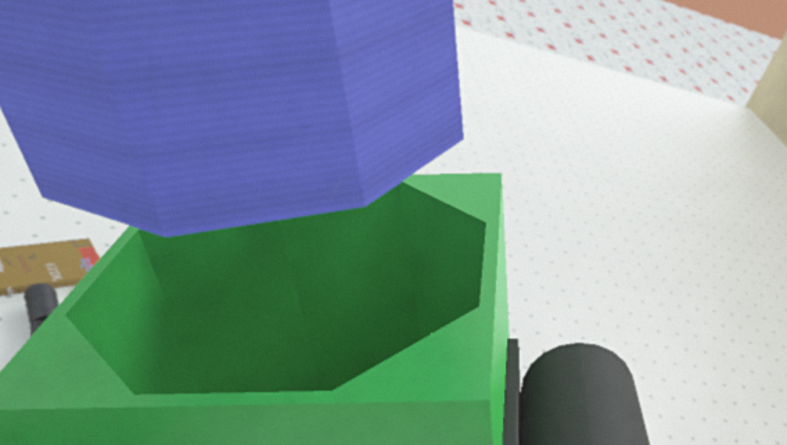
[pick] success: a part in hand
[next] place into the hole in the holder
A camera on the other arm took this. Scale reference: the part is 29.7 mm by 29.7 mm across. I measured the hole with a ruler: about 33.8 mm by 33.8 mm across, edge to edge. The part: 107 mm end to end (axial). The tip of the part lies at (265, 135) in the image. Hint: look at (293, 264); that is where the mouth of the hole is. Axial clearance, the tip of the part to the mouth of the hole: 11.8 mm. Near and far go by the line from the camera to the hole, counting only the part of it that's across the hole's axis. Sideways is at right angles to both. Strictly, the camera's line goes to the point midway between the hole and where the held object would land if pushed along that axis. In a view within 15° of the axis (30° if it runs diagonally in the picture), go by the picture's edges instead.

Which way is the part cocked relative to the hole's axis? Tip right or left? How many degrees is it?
0.0°

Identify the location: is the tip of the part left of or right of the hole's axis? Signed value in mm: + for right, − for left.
0

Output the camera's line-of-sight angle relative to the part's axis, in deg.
69.5°

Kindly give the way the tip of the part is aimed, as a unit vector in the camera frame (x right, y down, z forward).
[0.02, 0.80, 0.60]

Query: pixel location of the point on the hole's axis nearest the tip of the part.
(261, 137)

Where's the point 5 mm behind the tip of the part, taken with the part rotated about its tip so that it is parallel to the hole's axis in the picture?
(249, 72)

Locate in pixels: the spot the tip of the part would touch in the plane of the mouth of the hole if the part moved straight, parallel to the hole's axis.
(296, 262)
